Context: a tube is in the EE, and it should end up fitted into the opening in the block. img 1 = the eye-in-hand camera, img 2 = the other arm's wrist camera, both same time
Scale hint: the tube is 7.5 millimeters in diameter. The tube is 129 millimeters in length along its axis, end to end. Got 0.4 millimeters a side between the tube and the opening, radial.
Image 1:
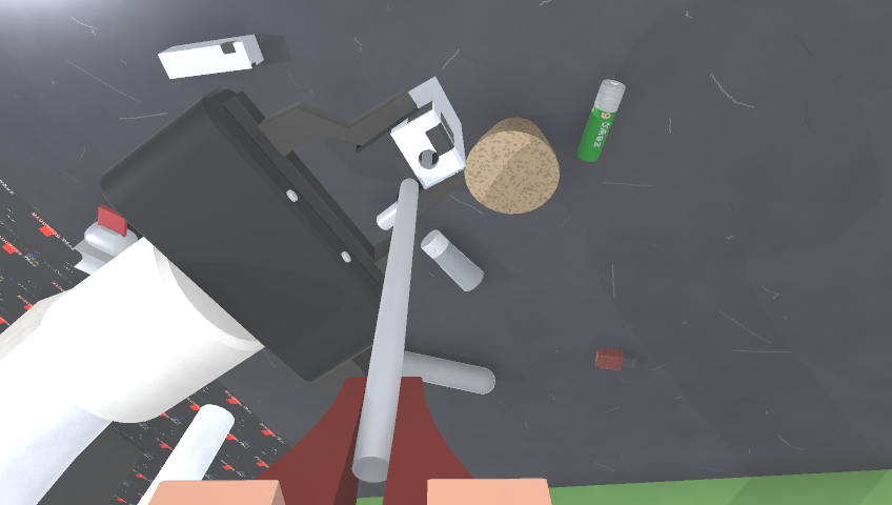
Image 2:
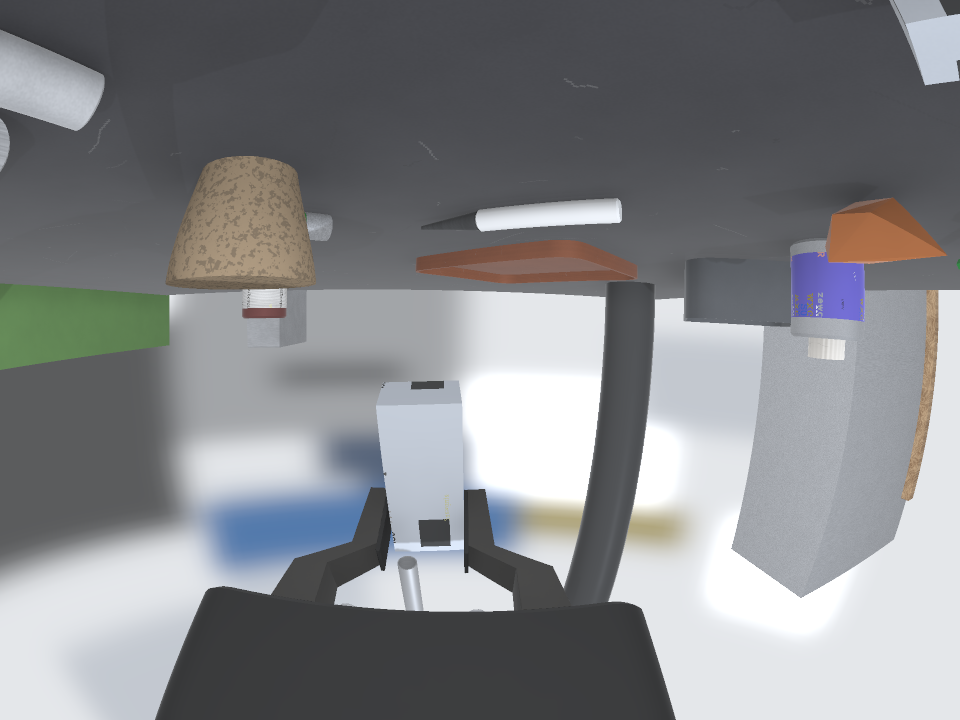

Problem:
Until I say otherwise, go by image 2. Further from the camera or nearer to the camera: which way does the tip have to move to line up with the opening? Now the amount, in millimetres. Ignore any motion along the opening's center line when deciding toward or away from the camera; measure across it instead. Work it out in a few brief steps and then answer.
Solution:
Image 2: tip at [407, 562], opening at [424, 539]
Image 1: tip at [409, 187], opening at [428, 159]
Let g be the gap along the axis, d the offset away from image 2's camera, and s the offset to the right in image 2
s ≈ -7.7 mm
In image 2 it looks 8.4 mm out along the axis: 0.73 g - 0.69 d - 0.02 s = 8.4
In image 1 it looks -7.1 mm across the axis (right is positive): 0.89 d - 0.45 s = -7.1
Solving: g = 0.1 mm, d = -11.9 mm
So: further, 11.9 mm
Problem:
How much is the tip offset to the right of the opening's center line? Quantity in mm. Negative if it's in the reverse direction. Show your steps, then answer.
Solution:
Tip at [407, 562], opening at [424, 539]
Gap along the axis ≈ 0.2 mm
Pushed straight in, it lands at [407, 562]
Its miss has a component of 19.7 px to the left
Scale that way ≈ 2.57 px/mm
Offset = 19.7 / 2.57 = 7.7 mm
So: -7.7
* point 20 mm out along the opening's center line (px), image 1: [427, 179]
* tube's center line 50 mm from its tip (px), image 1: [401, 249]
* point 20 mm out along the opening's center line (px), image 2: [427, 572]
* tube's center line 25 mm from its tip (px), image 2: [413, 602]
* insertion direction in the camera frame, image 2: [0.01, -0.95, -0.32]
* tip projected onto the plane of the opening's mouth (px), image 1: [409, 186]
